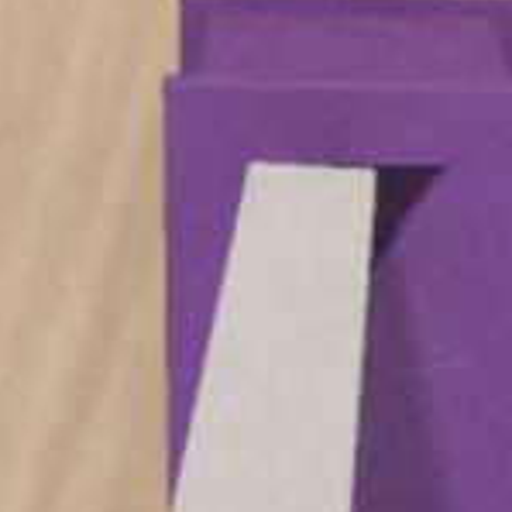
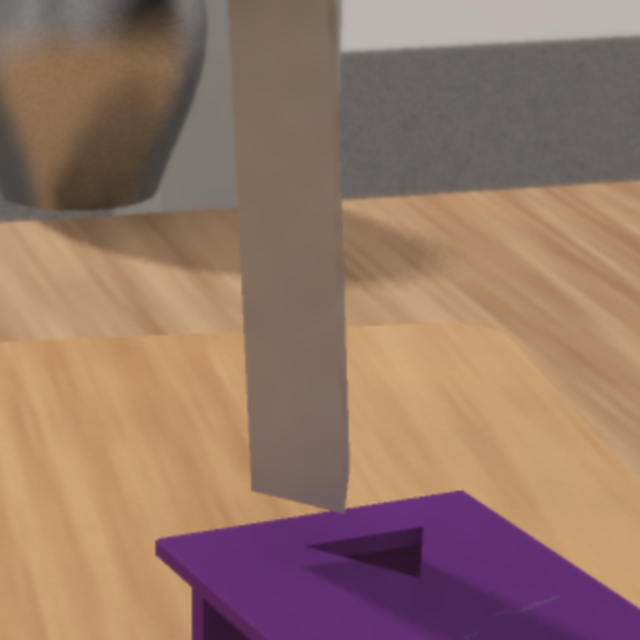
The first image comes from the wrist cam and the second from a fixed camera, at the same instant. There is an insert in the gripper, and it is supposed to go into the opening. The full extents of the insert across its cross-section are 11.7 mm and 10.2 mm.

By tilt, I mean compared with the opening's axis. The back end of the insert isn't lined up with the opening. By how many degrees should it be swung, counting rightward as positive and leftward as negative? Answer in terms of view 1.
+4.7°

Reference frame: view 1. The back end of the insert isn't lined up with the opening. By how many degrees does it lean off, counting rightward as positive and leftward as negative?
-4.7°

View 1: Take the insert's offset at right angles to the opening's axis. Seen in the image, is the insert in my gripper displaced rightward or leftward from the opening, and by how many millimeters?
Leftward, 6 mm

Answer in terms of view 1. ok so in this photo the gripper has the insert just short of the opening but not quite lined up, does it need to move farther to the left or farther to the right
farther to the right

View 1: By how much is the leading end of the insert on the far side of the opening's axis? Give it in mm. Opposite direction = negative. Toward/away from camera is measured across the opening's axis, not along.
-4

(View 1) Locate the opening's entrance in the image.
(374, 202)

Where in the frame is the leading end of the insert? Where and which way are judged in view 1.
(311, 198)

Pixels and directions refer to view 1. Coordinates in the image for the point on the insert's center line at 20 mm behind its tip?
(295, 313)

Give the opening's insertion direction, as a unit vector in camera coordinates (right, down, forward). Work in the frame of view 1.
[0.03, -0.37, 0.93]

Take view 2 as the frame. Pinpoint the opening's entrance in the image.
(382, 549)

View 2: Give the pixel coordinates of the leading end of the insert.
(315, 490)

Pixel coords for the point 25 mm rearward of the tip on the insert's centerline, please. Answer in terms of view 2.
(306, 268)

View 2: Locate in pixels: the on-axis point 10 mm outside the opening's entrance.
(385, 462)

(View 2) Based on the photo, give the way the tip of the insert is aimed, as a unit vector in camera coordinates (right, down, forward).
[0.08, 0.90, 0.42]

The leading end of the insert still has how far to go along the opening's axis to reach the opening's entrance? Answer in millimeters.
6 mm

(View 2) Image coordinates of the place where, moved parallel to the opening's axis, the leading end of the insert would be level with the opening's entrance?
(313, 546)

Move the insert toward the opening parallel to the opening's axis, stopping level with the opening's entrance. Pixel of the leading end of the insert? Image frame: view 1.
(311, 168)

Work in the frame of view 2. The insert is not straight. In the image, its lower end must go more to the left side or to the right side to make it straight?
left

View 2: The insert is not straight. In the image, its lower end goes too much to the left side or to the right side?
right
